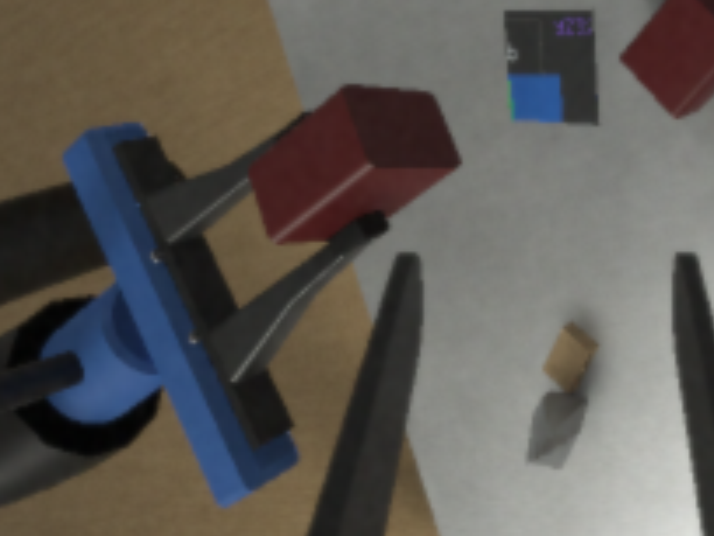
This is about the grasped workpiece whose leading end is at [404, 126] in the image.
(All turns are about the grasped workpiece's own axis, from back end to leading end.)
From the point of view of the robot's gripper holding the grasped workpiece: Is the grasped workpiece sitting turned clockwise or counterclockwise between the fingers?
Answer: Counterclockwise
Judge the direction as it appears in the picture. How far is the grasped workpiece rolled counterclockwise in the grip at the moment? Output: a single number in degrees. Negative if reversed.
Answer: -11.4
